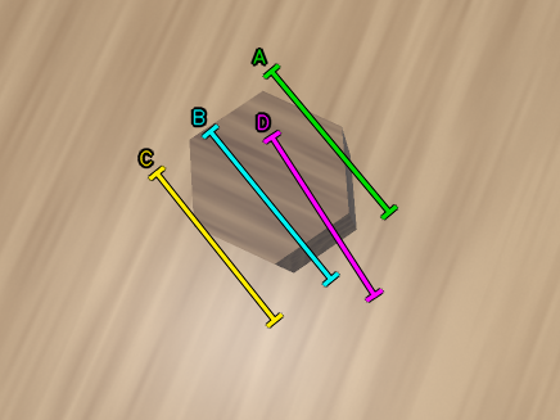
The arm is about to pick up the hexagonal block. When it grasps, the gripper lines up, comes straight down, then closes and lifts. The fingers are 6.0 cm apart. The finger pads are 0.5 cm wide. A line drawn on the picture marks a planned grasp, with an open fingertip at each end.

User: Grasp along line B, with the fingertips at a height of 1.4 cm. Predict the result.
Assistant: It's held firmly, and lifts cleanly.
